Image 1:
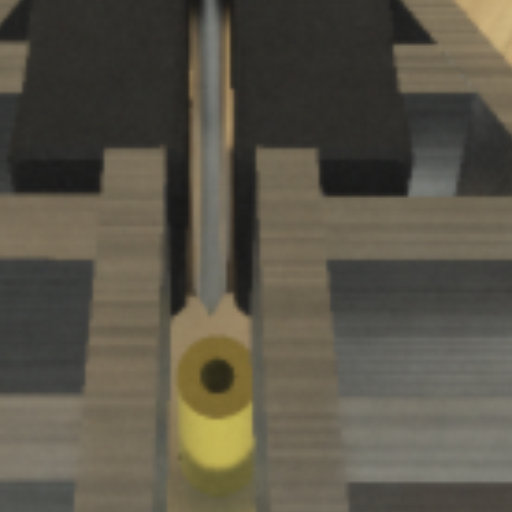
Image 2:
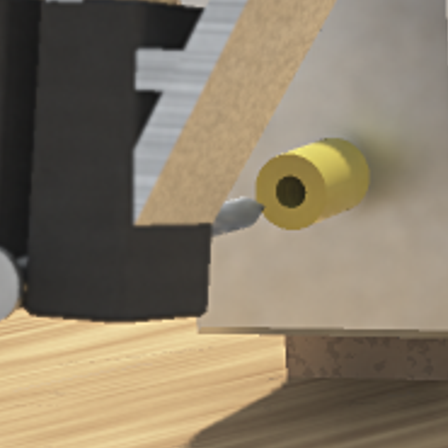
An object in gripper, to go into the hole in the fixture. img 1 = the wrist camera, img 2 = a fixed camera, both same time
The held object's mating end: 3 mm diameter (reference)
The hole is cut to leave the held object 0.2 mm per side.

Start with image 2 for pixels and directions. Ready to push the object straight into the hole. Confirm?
No. Tilt the object's tail end 2° down in the image, pivoting on its tip. Then slide it straight in.
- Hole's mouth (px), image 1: [217, 375]
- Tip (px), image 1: [210, 314]
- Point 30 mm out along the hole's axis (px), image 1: [214, 155]
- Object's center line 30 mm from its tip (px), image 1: [210, 89]
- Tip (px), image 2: [262, 207]
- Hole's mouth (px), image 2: [290, 192]
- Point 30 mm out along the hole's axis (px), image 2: [170, 238]
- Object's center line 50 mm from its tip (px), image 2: [33, 270]
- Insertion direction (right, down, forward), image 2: [0.40, -0.15, 0.90]
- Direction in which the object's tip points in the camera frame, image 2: [0.41, -0.11, 0.91]
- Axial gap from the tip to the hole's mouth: 8.8 mm
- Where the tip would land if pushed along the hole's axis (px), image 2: [295, 194]
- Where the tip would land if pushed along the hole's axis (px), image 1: [211, 373]
